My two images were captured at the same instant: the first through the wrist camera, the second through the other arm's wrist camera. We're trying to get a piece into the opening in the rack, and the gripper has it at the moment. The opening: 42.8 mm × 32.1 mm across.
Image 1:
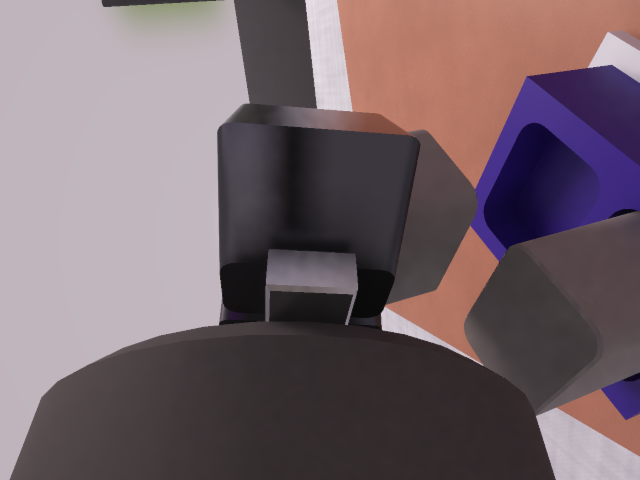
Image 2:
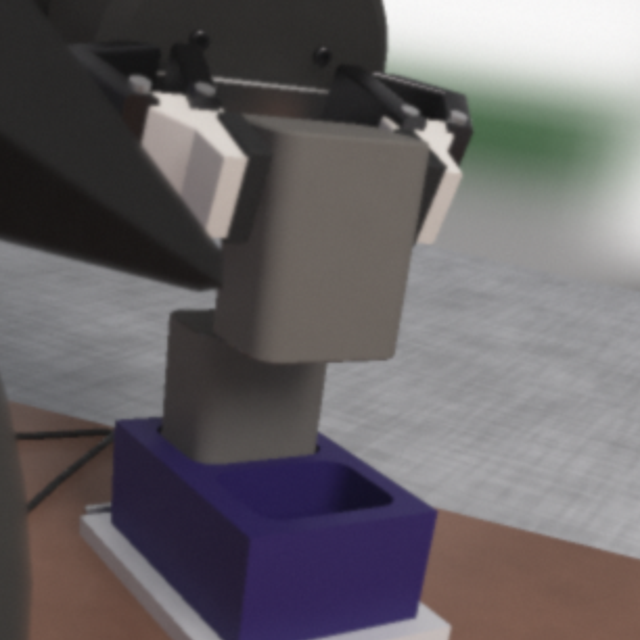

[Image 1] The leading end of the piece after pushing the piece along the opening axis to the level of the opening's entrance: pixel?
(541, 187)

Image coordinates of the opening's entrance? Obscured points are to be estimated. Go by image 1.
(532, 202)

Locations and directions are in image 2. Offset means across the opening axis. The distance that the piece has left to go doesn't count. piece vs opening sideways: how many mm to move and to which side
5.2 mm, right

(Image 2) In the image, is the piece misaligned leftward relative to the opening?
Yes

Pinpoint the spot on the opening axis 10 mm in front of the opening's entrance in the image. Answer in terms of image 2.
(309, 453)

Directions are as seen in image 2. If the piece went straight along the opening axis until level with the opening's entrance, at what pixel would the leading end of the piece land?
(285, 490)

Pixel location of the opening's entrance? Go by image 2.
(305, 488)

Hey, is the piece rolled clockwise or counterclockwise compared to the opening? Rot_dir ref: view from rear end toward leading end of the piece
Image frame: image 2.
Clockwise

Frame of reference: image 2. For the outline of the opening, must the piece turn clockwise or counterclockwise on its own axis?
Counterclockwise

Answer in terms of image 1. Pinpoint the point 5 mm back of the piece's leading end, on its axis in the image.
(411, 217)

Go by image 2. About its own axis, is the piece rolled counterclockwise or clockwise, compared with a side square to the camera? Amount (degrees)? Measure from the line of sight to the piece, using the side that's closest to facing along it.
32° counterclockwise

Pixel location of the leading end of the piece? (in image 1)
(427, 214)

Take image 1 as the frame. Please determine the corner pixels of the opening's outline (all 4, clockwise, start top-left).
(529, 112), (610, 183), (535, 284), (478, 215)

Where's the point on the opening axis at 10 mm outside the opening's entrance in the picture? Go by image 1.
(506, 209)

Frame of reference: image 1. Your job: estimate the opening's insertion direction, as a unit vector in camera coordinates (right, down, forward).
[0.93, -0.22, 0.30]

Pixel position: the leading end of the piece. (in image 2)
(303, 345)

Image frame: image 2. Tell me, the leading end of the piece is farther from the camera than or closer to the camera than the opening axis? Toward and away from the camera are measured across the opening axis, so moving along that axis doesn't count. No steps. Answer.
Closer

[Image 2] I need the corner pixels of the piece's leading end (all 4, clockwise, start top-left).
(208, 330), (340, 327), (399, 359), (261, 365)

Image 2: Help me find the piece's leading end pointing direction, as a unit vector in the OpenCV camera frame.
[-0.13, 0.87, 0.47]

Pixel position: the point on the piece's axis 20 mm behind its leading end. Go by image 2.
(314, 262)

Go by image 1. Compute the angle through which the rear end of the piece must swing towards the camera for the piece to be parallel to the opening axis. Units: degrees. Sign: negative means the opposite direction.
0
